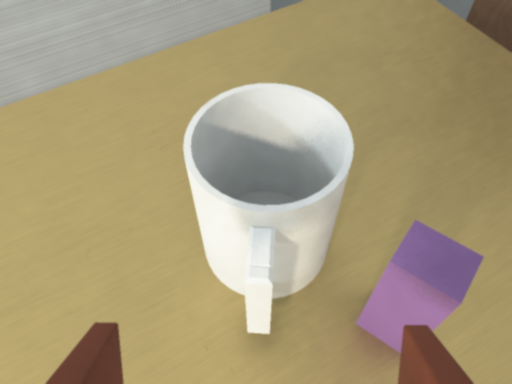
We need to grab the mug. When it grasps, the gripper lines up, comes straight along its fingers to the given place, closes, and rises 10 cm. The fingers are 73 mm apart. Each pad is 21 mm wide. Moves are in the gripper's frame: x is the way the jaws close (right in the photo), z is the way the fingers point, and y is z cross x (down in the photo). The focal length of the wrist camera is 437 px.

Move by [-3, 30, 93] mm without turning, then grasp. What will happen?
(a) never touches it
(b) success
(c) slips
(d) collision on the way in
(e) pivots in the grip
b
